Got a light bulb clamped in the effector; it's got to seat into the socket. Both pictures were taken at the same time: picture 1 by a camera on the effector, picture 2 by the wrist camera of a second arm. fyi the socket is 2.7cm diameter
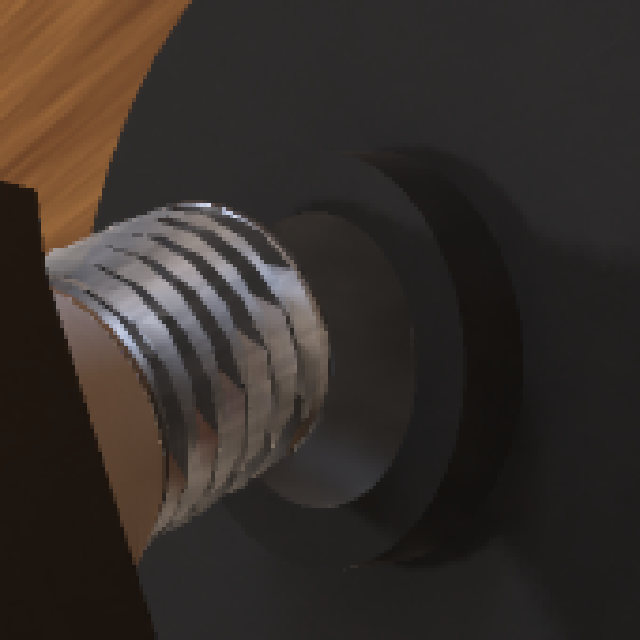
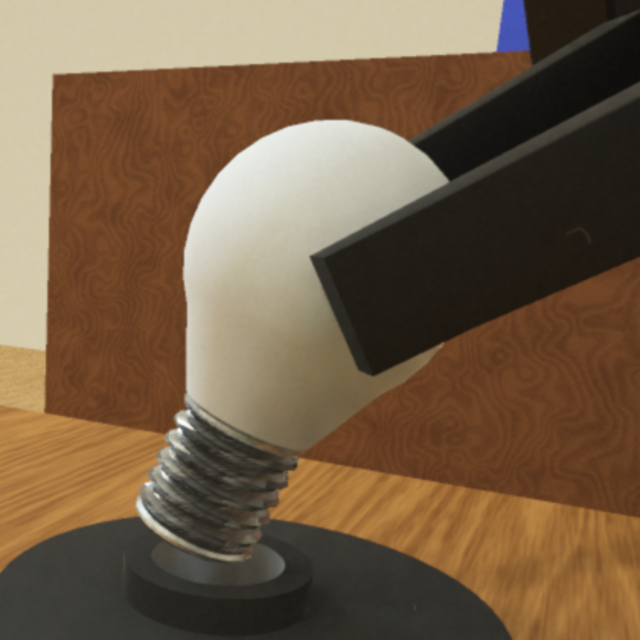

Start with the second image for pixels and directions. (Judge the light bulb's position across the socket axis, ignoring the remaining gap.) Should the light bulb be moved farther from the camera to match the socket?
Yes
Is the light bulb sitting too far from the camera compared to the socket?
No
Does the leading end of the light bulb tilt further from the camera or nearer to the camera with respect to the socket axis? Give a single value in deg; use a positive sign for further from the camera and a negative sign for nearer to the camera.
+2.5
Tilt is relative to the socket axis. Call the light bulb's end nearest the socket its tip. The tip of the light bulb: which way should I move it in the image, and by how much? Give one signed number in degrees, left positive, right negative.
-21.2°
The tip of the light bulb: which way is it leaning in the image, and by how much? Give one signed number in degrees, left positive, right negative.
21.2°
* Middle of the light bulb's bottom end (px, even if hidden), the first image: (220, 331)
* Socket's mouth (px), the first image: (312, 360)
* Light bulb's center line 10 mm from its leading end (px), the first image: (154, 367)
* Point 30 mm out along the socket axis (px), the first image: (37, 373)
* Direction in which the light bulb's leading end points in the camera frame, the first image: [0.65, -0.22, 0.72]
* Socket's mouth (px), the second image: (217, 558)
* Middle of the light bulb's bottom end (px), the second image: (191, 529)
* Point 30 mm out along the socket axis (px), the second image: (229, 414)
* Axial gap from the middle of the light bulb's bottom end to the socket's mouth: 6.3 mm
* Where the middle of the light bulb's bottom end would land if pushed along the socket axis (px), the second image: (189, 559)
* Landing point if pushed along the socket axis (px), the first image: (272, 329)
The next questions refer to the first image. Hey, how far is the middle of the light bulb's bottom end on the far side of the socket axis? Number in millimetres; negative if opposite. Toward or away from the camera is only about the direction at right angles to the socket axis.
+5.3
